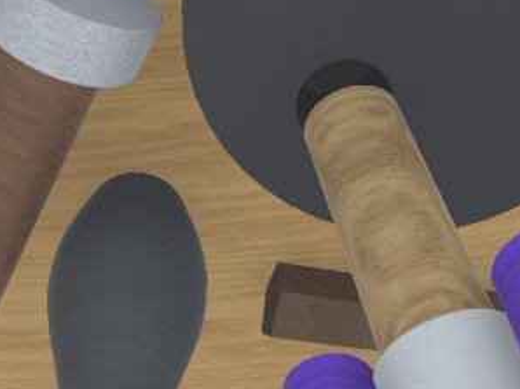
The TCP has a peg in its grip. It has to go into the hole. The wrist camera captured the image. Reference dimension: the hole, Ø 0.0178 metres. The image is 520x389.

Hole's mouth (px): [345, 105]
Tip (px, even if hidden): [348, 115]
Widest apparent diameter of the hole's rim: 100 px
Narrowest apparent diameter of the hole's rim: 88 px
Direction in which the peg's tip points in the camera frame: [-0.17, -0.54, 0.82]
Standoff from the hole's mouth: 4.2 mm
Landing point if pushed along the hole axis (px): [345, 105]
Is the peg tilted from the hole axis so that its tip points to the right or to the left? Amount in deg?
Left, 4 deg
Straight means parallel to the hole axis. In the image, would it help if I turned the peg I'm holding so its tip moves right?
Yes
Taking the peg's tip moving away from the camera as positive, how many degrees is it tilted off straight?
-16°
